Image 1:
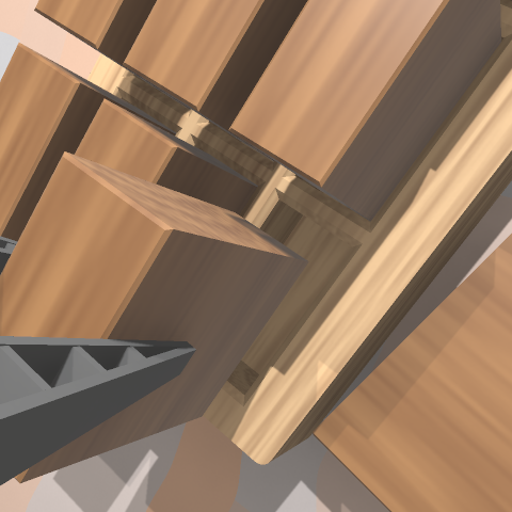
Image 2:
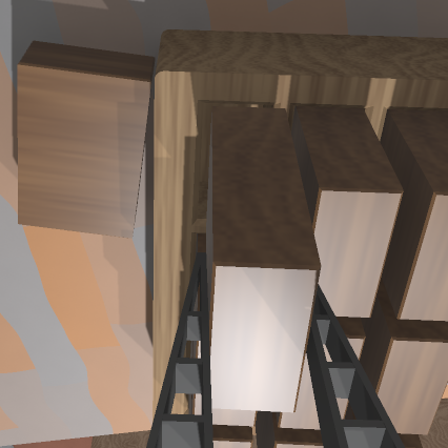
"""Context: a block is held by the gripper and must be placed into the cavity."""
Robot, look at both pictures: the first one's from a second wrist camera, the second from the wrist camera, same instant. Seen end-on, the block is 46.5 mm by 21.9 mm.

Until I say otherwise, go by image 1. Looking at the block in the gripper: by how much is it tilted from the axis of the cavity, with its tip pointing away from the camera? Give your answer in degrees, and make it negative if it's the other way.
+1

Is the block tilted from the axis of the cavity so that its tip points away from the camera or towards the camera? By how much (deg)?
away, 1 deg

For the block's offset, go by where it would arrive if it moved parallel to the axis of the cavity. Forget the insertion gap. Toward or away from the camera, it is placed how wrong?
Too far away from the camera

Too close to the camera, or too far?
Too far.

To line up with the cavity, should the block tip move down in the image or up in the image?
up

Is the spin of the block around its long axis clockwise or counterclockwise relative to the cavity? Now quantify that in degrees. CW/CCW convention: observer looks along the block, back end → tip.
counterclockwise, 1 deg
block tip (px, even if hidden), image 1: [219, 316]
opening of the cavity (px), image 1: [259, 298]
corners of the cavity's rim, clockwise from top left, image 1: [276, 198], [350, 246], [241, 396], [179, 344]
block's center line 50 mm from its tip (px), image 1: [113, 319]
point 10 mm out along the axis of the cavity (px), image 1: [245, 297]
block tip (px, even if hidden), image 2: [243, 171]
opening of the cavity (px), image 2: [233, 168]
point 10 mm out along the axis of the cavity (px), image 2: [234, 184]
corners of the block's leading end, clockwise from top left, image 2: [214, 107], [282, 109], [269, 228], [208, 226]
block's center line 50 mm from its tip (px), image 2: [252, 279]
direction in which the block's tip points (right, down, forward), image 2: [0.06, -0.52, 0.85]
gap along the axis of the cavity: 12.7 mm
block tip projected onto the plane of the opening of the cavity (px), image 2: [240, 150]
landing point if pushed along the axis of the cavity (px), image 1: [238, 316]

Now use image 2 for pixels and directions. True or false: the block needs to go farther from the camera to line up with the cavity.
True

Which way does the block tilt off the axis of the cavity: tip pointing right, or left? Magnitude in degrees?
right, 1 deg
